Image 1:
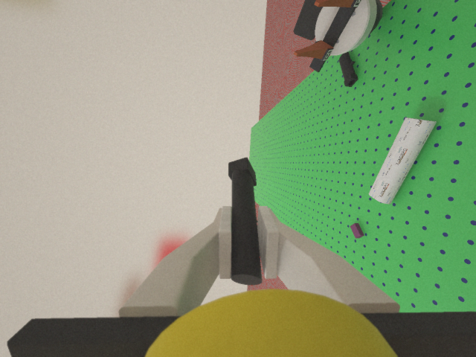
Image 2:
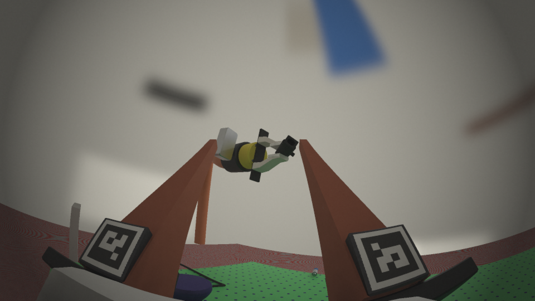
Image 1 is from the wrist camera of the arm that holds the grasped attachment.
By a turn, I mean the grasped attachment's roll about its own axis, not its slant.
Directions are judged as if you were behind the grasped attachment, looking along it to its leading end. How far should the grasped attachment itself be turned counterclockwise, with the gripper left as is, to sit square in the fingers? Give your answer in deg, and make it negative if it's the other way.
-24

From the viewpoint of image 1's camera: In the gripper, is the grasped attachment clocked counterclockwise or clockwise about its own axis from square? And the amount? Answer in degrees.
counterclockwise, 24 deg

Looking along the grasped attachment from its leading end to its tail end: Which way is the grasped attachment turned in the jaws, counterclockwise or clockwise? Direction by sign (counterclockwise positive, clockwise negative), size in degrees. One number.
-24

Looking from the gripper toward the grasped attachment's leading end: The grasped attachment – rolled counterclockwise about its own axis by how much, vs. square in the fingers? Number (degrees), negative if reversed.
24
